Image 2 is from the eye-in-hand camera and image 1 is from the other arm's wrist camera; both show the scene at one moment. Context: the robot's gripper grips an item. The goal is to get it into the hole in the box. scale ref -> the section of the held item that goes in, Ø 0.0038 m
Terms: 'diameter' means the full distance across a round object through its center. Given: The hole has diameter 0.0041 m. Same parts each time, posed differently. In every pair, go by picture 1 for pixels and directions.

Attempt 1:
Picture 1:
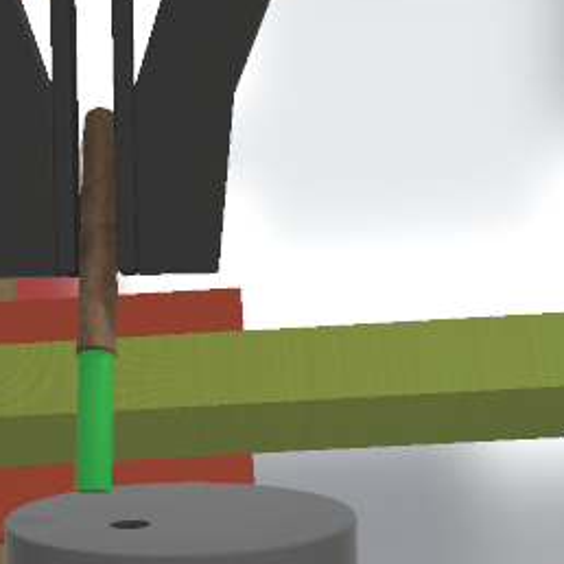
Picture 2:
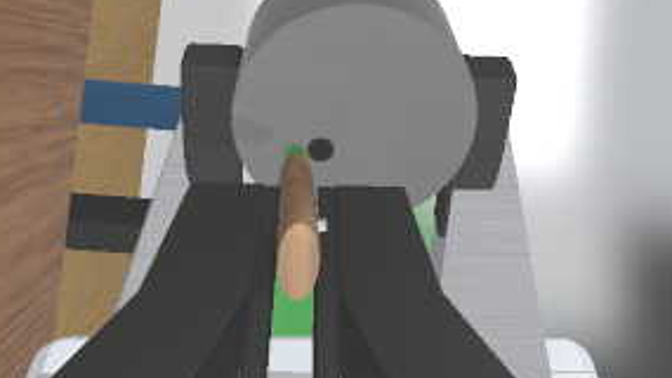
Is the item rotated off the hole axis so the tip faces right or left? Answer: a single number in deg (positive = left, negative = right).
3
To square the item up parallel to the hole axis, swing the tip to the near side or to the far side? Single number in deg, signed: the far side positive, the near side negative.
16
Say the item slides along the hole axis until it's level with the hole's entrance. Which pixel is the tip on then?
[93, 523]

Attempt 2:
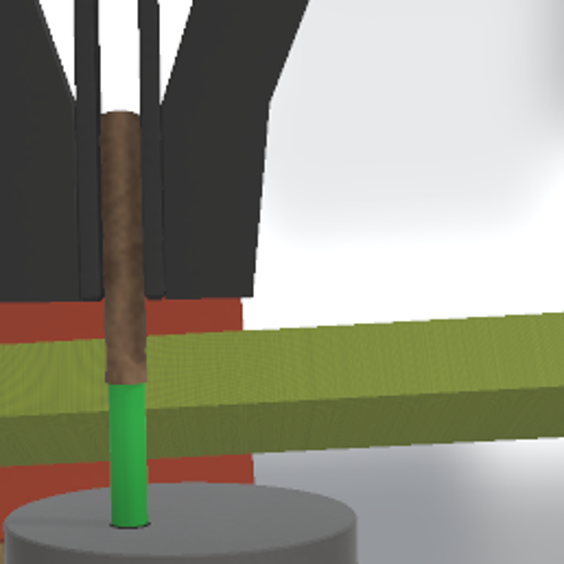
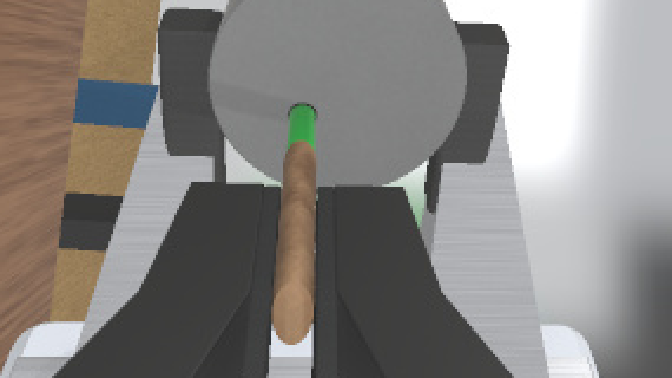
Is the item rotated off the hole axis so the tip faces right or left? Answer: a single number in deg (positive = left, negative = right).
0
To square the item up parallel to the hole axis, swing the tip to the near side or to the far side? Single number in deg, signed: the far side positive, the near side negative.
0
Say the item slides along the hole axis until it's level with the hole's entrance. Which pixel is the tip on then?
[129, 524]

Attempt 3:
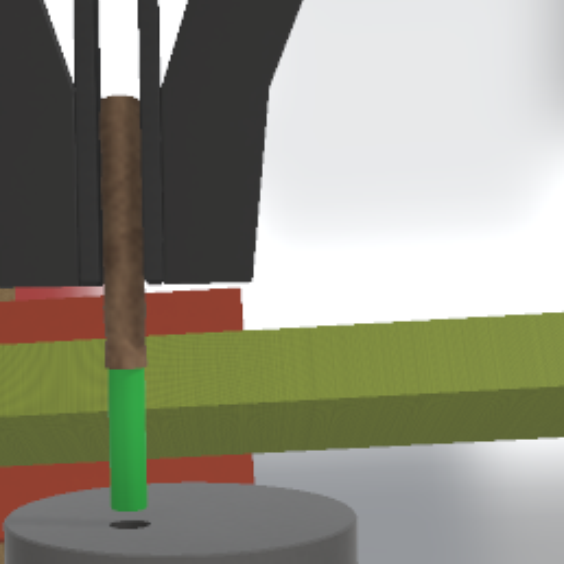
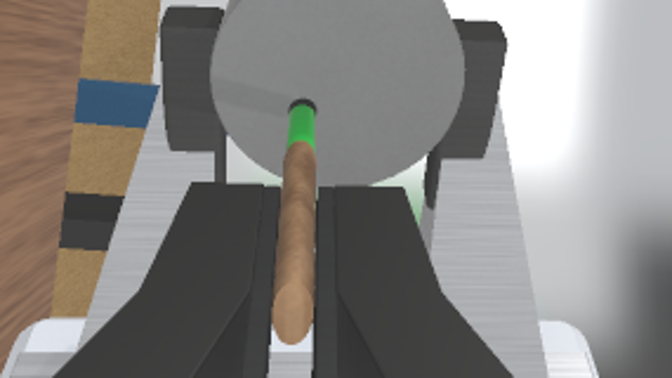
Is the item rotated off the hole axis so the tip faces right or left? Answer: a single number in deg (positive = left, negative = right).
0
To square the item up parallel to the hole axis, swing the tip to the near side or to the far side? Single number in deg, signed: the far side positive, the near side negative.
0
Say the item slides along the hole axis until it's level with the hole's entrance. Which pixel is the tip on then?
[129, 524]

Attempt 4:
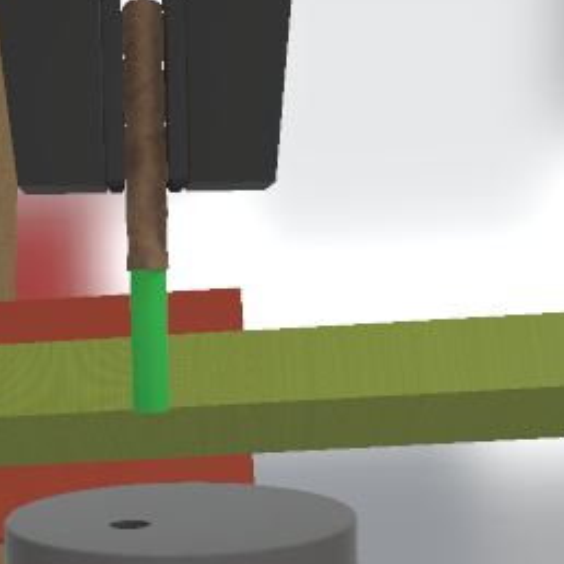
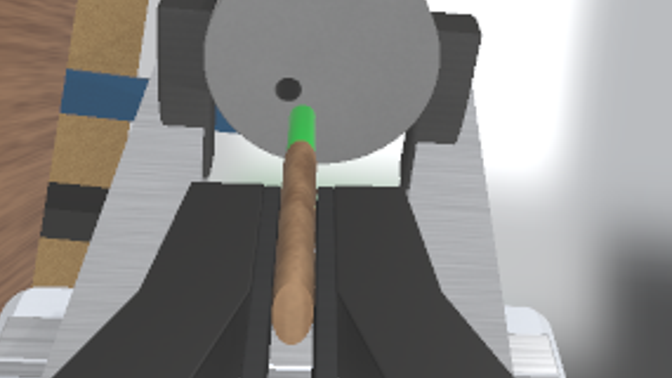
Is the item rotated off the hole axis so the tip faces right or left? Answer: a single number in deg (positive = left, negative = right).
0
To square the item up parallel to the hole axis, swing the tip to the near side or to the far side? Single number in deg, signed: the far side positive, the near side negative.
0
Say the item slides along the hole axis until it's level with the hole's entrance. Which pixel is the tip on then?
[153, 521]

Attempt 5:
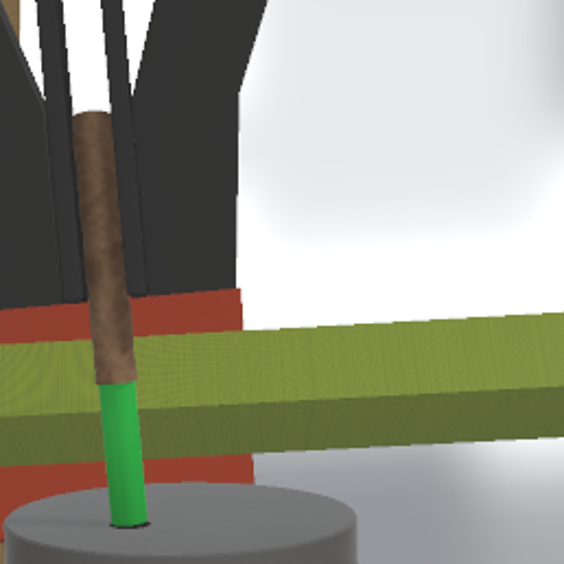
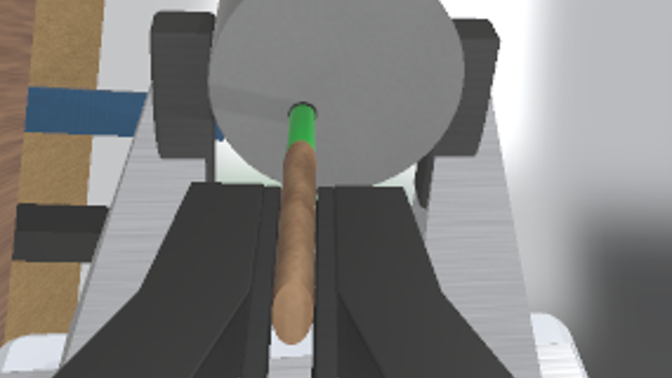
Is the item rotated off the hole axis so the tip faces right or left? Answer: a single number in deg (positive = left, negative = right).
-4
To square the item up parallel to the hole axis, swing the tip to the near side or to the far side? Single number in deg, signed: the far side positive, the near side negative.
0
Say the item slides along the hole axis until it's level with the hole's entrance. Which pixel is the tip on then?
[129, 524]
